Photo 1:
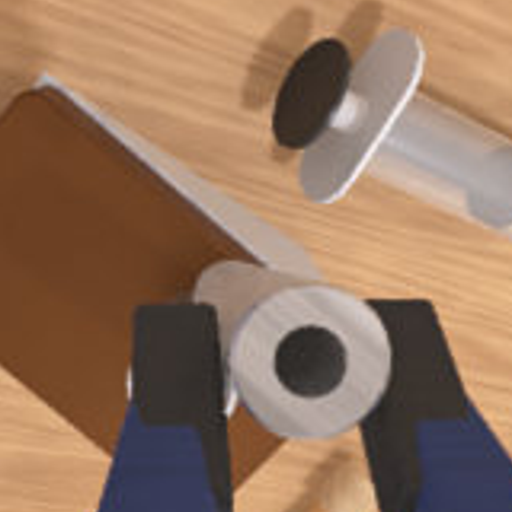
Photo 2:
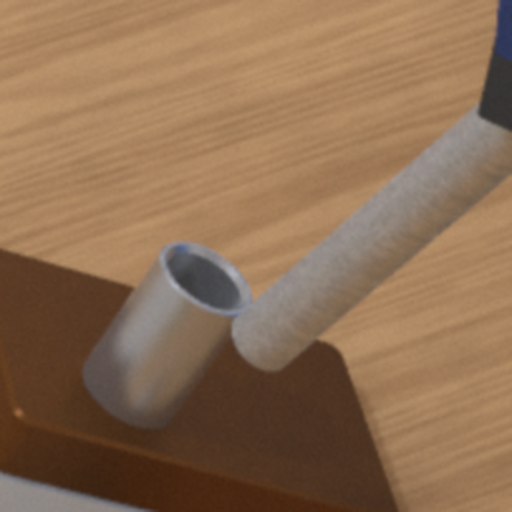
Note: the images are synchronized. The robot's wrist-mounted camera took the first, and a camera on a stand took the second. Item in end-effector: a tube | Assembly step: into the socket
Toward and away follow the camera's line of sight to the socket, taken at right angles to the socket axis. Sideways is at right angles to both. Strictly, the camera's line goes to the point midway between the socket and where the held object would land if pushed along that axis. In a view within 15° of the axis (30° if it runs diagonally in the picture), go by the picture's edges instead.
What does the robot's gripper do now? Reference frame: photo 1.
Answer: Tilt the tube's back end 4° left and 15° farther from the camera, pivoting on its tip. Shift the tube 0.28 cm left and 2.23 cm farther from the camera. Then guide it straight in.
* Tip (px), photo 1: (231,297)
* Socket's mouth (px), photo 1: (181,387)
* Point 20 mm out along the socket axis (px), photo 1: (167,424)
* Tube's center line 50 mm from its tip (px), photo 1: (251,313)
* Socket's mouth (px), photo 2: (207,277)
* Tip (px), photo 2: (260,341)
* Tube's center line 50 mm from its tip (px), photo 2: (406,215)
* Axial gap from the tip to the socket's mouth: 0.36 cm
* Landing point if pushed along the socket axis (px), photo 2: (251,353)
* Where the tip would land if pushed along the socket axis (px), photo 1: (232,292)
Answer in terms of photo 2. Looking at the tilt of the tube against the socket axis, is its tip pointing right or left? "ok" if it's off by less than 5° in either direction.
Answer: Left
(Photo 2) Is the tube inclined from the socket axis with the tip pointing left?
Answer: Yes
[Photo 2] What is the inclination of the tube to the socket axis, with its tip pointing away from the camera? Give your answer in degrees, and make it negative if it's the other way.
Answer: 12
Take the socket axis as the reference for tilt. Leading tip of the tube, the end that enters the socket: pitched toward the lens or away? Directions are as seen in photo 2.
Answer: Away
